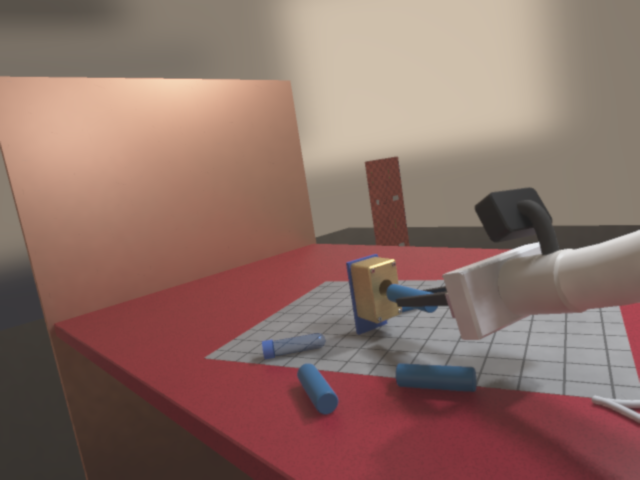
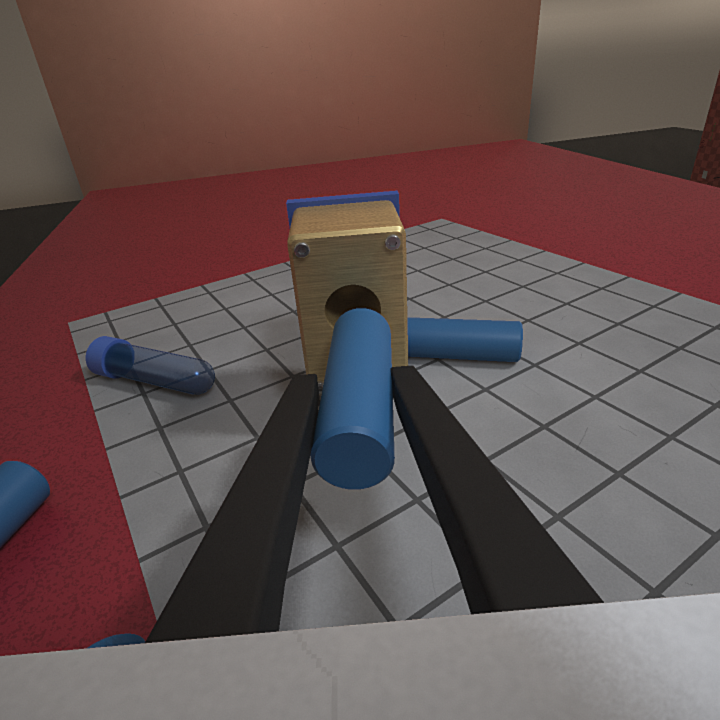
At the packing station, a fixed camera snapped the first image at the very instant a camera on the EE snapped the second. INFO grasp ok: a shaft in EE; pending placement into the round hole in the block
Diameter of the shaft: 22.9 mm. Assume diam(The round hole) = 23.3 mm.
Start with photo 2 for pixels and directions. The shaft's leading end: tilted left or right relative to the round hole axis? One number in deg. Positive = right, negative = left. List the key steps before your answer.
Leading end at [361, 333]
50 mm back along its center line: [356, 407]
If it were straight, that would be at [371, 410]
The difference has a component of 15.1 px left
At about 3.2 px/mm, that's 15.1 / 3.2 = 4.7 mm
Its back end leans asin(4.7 / 50) = 5° that way, so its leading end points right
=> 5
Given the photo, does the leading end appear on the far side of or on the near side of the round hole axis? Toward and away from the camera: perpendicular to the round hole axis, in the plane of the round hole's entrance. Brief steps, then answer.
Photo 2: leading end at [361, 333], round hole at [352, 310]
Photo 1: leading end at [393, 292], round hole at [386, 288]
Let g be the gap along the axis, d the offset away from photo 2's camera, and s the offset to the right in photo 2
s ≈ 2.6 mm
In photo 2 it looks 9.1 mm out along the axis: 0.44 g + 0.9 d - 0.01 s = 9.1
In photo 1 it looks 10.2 mm out along the axis: 0.65 g + 0.35 d + 0.67 s = 10.2
Solving: g = 10.3 mm, d = 5.1 mm
=> Far side
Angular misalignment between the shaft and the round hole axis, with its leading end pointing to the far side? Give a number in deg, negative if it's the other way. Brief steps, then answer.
Leading end at [361, 333]
50 mm back along its center line: [356, 407]
If it were straight, that would be at [371, 410]
The difference has a component of 3.3 px to the near side
At about 2.55 px/mm, that's 3.3 / 2.55 = 1.3 mm
Its back end leans asin(1.3 / 50) = 1° that way, so its leading end points to the far side
=> 1
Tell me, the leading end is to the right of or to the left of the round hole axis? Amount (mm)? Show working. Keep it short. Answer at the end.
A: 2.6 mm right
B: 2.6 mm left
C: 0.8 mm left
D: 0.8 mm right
Leading end at [361, 333], round hole at [352, 310]
Gap along the axis ≈ 10.1 mm
Pushed straight in, it lands at [360, 321]
Its miss has a component of 6.4 px right
Scale that way ≈ 2.42 px/mm
Offset = 6.4 / 2.42 = 2.6 mm
=> A
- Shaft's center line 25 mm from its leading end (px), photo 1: [405, 296]
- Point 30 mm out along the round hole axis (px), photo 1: [401, 291]
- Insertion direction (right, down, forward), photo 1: [-0.51, -0.05, 0.86]
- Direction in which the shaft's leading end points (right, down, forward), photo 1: [-0.43, -0.05, 0.90]
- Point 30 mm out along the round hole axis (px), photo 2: [356, 347]
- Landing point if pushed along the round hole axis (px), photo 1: [388, 291]
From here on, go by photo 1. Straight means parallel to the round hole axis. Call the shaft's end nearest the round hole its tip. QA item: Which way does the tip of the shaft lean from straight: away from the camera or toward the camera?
The tip leans 5° away from the camera.
